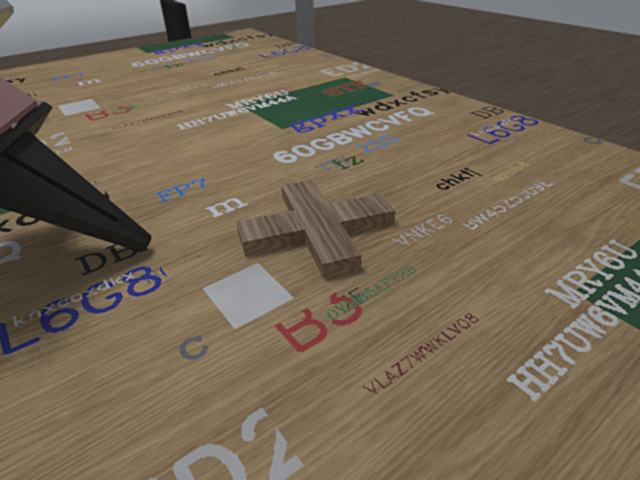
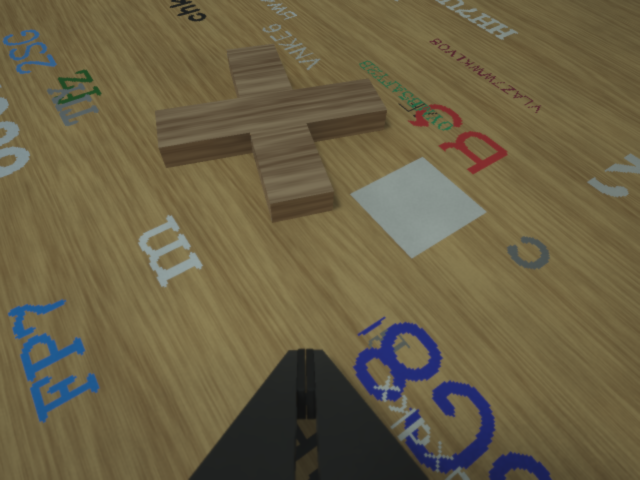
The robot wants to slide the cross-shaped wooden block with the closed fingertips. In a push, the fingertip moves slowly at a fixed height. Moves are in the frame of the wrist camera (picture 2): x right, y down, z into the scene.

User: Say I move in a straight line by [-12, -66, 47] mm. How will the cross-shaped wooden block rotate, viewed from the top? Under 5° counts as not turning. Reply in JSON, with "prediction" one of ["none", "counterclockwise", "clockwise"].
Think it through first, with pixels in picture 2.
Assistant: The push goes from [305, 361] to [278, 164].
In picture 2, it goes mostly up.
The center of mass is at [273, 120].
The push's line passes through the center of mass.
Pushing up, through the center of mass, slides it with almost no turn.
Answer: {"prediction": "none"}
